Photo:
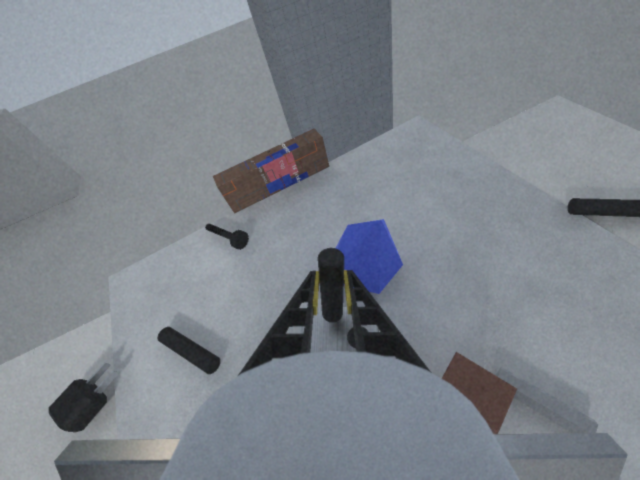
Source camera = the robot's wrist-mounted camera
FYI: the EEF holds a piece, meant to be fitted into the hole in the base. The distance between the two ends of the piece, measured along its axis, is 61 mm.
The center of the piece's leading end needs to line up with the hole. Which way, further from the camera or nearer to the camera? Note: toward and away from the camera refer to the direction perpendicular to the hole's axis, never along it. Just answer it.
Nearer
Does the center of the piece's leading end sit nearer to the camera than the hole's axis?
No
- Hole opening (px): x=358, y=337
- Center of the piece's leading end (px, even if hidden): x=332, y=313
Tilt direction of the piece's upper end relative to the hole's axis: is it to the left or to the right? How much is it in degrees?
10 degrees right
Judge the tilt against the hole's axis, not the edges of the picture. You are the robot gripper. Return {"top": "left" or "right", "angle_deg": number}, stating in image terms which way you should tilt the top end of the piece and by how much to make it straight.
{"top": "left", "angle_deg": 10}
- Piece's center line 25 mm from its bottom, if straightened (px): x=325, y=297
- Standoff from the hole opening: 9.4 mm
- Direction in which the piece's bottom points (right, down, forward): [0.03, 0.66, 0.75]
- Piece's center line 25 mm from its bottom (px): x=331, y=294
